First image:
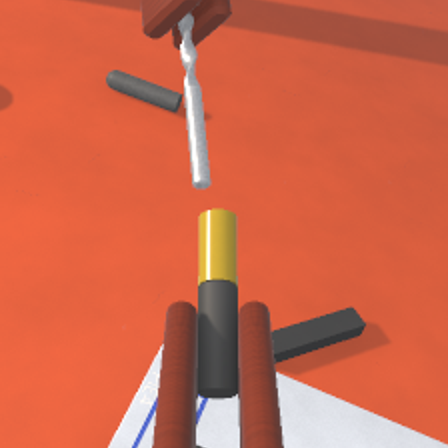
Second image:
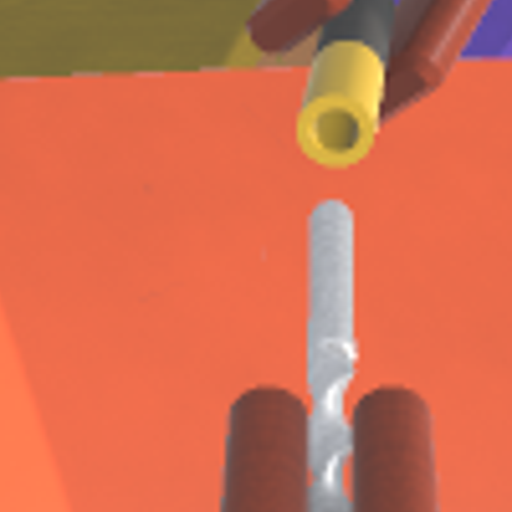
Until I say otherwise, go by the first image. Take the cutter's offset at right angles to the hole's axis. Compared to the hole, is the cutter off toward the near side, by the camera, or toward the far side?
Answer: Toward the far side, 3.4 mm.
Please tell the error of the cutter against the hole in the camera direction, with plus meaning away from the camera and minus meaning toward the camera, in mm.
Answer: +3.4 mm
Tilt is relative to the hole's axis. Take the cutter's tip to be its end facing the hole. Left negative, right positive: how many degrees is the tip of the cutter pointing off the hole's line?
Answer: 5°
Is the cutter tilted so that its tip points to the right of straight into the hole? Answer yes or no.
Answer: yes
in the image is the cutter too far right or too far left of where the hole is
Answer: too far left
